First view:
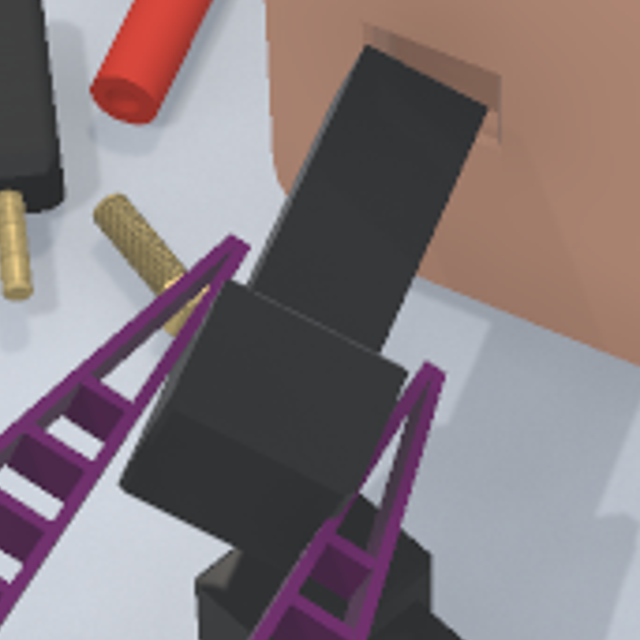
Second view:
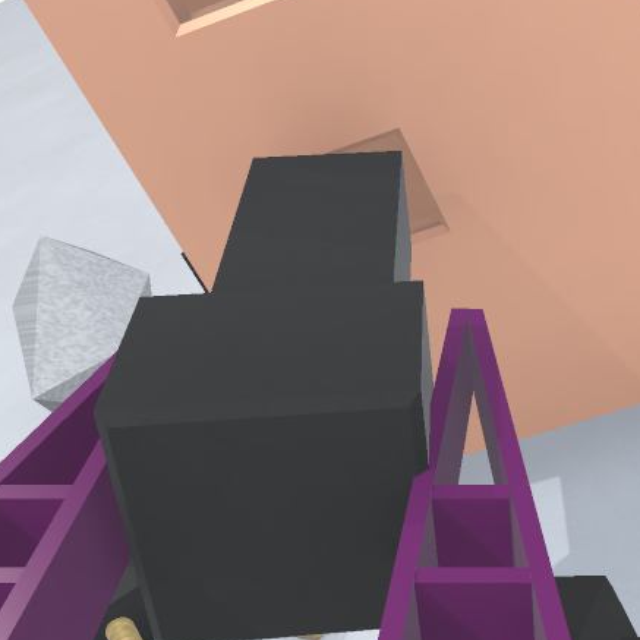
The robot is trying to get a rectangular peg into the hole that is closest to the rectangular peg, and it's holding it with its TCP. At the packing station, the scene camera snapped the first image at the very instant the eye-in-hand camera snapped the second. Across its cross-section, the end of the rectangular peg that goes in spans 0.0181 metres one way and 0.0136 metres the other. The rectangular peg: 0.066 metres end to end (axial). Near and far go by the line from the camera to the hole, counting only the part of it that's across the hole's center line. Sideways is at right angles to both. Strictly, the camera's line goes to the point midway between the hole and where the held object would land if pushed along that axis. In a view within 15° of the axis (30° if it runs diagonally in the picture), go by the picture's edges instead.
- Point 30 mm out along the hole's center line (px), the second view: x=308, y=327
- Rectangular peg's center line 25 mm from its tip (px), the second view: x=319, y=296
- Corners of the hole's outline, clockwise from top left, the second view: x=266, y=181, x=395, y=136, x=441, y=228, x=316, y=269
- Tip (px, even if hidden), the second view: x=334, y=202
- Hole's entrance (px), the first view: x=431, y=86
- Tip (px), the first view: x=412, y=98
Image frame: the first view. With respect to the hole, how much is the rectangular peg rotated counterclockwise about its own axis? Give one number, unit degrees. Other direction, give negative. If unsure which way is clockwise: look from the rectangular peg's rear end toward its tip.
-20
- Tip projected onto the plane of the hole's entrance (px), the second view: x=342, y=182
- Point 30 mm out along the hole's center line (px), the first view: x=326, y=248
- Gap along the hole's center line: 5.5 mm
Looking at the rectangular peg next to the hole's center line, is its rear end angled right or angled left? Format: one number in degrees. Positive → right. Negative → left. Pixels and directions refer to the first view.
+7
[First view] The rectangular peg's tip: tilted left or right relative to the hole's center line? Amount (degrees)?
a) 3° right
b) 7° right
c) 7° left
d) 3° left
c
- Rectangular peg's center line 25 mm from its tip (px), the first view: x=346, y=242
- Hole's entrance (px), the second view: x=354, y=205
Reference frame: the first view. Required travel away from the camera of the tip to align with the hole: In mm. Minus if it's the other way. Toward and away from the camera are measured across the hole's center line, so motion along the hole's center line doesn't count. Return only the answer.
+3.2
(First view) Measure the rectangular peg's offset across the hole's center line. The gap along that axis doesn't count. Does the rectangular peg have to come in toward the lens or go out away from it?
out
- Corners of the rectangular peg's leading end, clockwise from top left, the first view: x=370, y=45, x=484, y=105, x=454, y=151, x=341, y=93
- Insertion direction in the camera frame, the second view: [0.00, -0.56, 0.83]
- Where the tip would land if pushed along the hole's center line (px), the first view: x=431, y=70
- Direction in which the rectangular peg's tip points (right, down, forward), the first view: [0.33, -0.78, 0.53]
